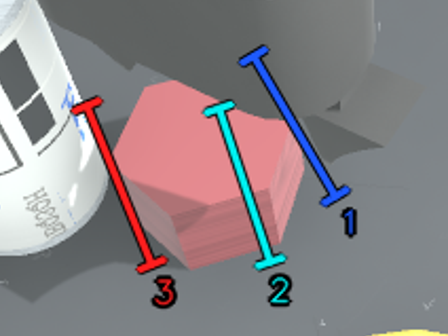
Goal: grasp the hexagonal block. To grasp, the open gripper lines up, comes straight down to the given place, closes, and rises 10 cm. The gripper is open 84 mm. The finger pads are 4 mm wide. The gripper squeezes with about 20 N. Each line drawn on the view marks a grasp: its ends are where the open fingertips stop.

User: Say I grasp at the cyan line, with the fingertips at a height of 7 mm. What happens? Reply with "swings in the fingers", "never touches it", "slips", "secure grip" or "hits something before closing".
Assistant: secure grip
